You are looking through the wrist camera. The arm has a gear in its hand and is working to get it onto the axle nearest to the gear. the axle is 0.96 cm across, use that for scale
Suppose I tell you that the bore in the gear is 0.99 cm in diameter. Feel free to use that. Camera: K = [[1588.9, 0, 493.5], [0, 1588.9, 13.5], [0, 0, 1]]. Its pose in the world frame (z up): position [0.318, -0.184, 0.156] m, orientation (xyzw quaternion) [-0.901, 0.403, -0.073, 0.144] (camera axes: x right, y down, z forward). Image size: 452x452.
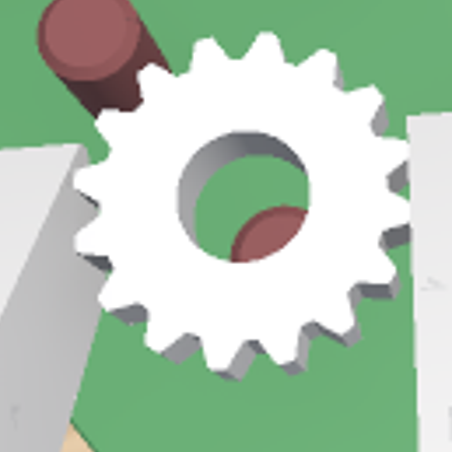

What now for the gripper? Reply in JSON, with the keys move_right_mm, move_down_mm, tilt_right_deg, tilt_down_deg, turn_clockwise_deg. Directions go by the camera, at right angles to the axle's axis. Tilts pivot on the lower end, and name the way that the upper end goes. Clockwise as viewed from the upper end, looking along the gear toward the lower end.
{"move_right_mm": 0.0, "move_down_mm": 0.0, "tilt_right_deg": 0, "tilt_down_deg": 0, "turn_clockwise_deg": 0}
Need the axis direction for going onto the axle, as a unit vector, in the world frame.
[0.00, 0.00, -1.00]
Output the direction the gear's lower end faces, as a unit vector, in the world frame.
[0.00, 0.00, -1.00]
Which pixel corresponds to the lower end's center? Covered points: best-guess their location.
[257, 216]
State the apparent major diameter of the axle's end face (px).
86 px
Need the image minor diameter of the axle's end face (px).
82 px
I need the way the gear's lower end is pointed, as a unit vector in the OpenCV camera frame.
[-0.01, 0.32, 0.95]
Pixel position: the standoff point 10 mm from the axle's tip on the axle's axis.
[268, 235]
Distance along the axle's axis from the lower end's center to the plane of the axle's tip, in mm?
Can't tell exactly when looking along the axis: about 14 to 29 mm. A look from the side would help.
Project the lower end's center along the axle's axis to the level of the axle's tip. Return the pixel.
[282, 256]
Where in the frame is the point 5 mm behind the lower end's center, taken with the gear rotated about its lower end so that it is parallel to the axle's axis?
[248, 203]
